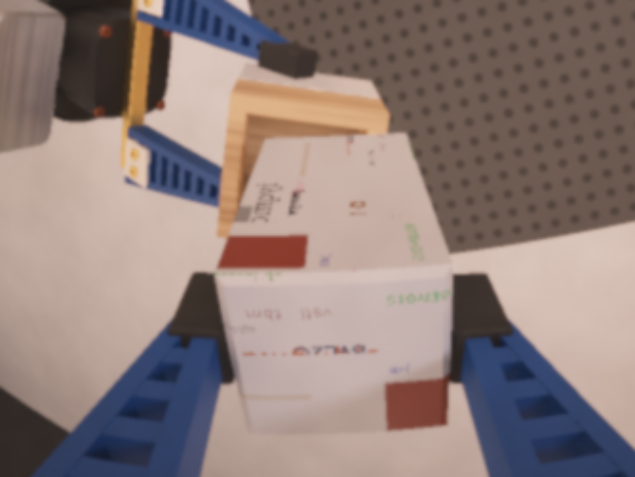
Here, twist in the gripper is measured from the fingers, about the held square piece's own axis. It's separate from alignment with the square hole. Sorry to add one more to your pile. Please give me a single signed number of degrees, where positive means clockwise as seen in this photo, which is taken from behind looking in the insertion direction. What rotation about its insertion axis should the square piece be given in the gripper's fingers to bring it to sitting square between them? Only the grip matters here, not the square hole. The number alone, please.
3
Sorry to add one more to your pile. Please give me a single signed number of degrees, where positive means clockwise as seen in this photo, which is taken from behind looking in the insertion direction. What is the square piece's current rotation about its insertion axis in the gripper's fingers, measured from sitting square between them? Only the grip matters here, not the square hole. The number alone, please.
-3
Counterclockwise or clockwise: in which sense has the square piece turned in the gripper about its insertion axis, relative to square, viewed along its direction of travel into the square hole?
Counterclockwise
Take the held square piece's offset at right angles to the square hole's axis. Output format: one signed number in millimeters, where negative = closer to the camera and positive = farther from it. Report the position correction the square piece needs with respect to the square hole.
4.9
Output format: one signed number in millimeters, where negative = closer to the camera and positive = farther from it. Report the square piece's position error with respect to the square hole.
-4.9
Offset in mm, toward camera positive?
4.9 mm
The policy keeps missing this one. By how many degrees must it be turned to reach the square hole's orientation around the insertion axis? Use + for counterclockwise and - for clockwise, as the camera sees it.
-12°
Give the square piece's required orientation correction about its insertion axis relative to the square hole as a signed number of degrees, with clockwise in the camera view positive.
12°
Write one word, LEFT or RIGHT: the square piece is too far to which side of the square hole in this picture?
RIGHT
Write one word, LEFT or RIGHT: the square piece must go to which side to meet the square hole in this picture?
LEFT
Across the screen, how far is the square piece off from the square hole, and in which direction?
9.3 mm to the right
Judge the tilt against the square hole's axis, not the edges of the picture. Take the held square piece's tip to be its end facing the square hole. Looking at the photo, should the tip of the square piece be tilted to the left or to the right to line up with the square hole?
To the left.
